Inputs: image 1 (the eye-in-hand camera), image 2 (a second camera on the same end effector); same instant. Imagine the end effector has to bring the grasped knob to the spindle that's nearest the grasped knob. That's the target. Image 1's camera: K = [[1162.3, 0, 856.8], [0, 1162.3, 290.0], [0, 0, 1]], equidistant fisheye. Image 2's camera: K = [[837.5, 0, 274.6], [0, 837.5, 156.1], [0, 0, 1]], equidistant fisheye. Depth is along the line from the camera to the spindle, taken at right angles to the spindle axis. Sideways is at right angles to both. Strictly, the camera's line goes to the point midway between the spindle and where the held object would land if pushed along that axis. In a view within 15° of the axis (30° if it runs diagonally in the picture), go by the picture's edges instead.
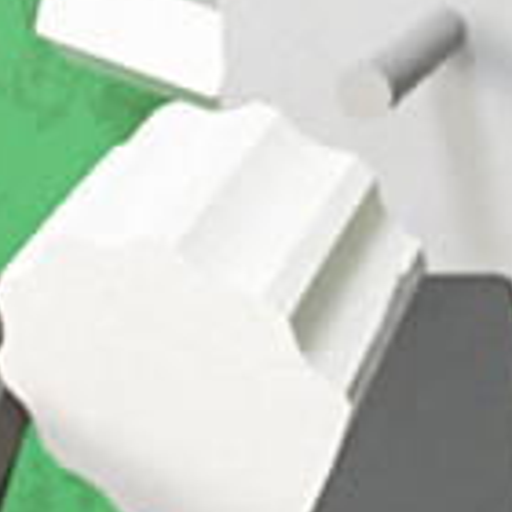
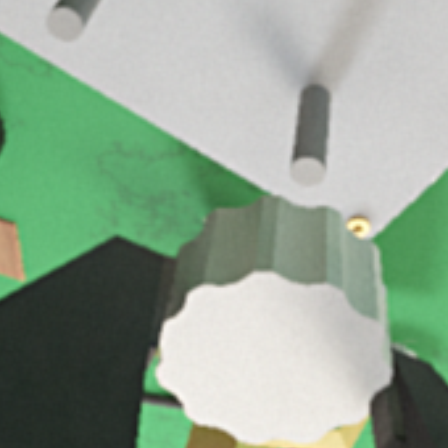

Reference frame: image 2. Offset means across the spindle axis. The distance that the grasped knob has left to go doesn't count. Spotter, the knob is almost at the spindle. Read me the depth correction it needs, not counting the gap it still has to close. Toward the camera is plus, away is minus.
-5 mm
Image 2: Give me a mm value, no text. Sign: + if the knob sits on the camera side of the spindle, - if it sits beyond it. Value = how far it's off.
5
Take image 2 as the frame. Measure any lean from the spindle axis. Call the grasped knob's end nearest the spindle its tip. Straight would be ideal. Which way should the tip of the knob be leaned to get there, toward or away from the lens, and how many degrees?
Toward the lens, 8°
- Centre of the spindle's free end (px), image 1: (363, 94)
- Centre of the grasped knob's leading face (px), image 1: (258, 268)
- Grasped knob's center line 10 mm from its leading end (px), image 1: (207, 346)
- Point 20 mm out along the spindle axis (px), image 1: (275, 169)
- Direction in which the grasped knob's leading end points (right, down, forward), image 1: [0.01, -0.60, 0.80]
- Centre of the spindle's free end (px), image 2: (307, 172)
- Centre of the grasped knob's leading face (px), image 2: (278, 284)
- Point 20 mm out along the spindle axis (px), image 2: (299, 251)
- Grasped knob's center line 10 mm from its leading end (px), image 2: (275, 330)
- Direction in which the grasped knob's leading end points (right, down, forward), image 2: [0.05, -0.49, 0.87]
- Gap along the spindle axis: 32 mm
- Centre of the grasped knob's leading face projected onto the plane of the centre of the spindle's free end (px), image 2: (296, 150)
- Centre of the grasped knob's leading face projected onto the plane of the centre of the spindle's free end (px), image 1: (401, 124)
